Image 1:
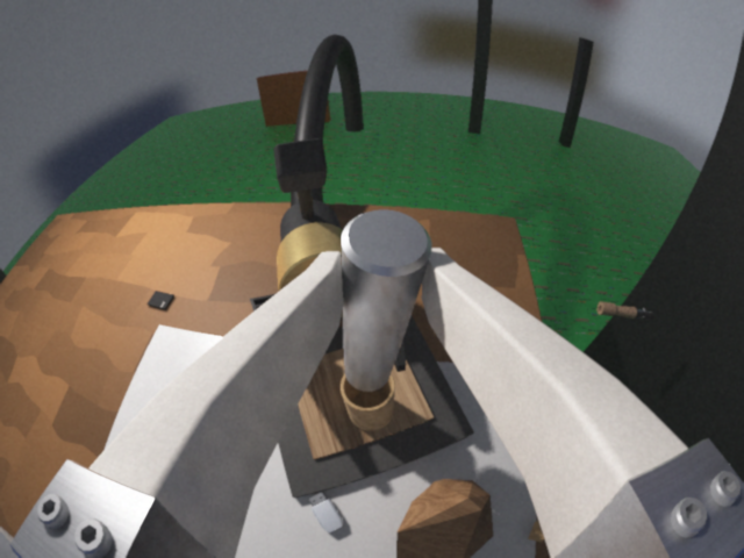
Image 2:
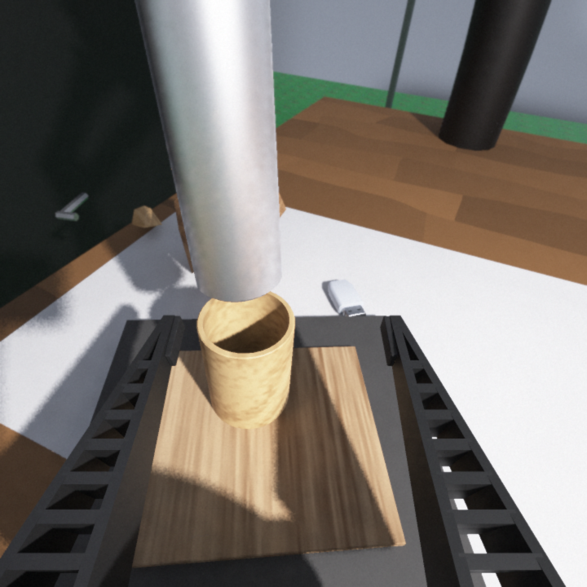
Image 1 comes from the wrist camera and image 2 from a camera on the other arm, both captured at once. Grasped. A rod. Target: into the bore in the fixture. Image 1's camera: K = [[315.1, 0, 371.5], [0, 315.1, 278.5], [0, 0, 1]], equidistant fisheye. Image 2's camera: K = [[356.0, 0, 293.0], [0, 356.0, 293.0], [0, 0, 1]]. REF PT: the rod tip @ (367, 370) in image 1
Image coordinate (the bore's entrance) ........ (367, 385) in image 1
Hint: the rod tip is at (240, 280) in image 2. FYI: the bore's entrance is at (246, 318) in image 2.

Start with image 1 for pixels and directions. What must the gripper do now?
Swing the rod's upper end 5° left and 6° to the far side, pivoting on its leading end. Then slide it straight in.
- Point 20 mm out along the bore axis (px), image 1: (366, 373)
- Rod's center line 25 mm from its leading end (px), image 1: (369, 355)
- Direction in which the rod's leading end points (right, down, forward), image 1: [-0.07, 0.60, 0.80]
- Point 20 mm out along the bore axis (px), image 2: (244, 280)
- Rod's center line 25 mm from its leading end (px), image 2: (231, 213)
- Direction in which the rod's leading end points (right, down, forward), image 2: [0.02, 0.81, 0.58]
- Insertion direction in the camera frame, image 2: [-0.06, 0.73, 0.68]
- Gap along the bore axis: 21 mm
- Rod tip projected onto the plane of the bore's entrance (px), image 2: (242, 321)
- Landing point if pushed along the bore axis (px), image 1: (369, 383)
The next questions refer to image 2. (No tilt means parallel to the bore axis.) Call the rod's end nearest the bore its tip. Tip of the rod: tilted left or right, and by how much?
Right by 3°
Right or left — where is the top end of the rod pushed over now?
It is pushed over to the left.
